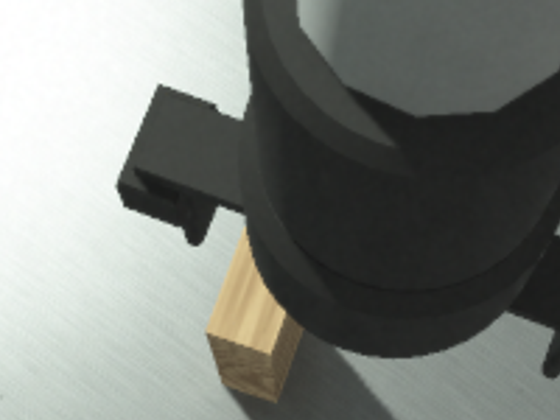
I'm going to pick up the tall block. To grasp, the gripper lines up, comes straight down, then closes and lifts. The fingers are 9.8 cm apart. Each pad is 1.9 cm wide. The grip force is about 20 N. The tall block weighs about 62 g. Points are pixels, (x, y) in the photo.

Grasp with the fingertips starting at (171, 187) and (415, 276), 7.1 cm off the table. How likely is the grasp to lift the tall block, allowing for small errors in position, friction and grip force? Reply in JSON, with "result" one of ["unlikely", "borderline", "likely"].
{"result": "borderline"}
